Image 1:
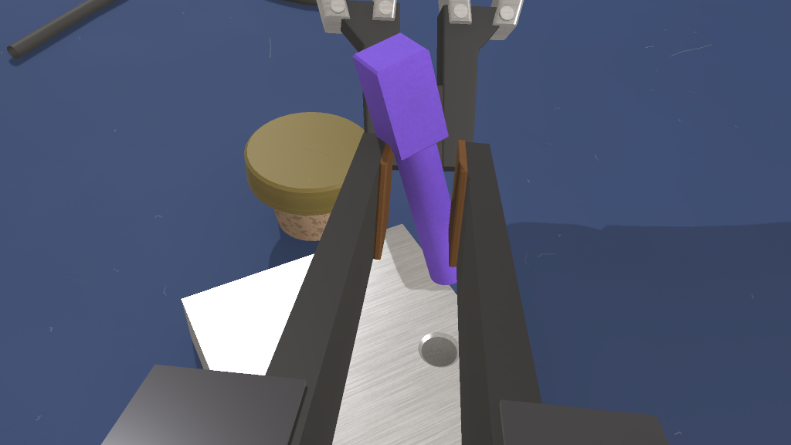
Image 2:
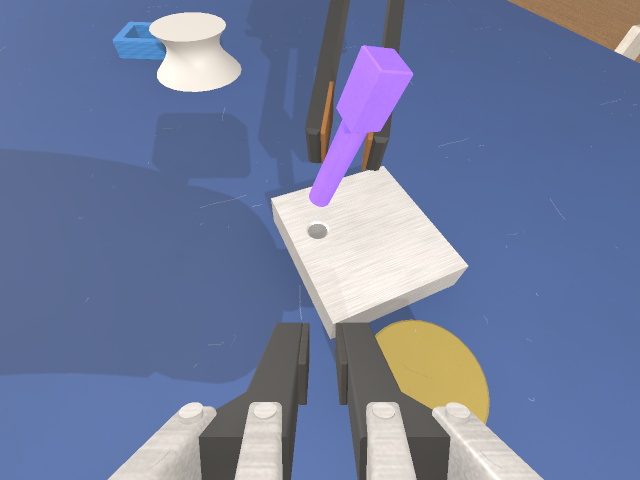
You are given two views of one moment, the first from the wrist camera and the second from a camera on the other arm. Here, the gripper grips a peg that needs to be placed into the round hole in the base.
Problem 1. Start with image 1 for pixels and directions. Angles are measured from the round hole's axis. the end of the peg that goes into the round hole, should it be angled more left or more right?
left
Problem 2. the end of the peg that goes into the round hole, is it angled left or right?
right
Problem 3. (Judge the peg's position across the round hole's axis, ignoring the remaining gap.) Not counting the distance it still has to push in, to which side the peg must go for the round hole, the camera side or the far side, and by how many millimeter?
To the camera side, 4.1 mm.
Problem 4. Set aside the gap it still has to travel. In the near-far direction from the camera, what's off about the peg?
It's too far from the camera.
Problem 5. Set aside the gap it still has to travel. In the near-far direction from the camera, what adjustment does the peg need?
Move it nearer the camera.
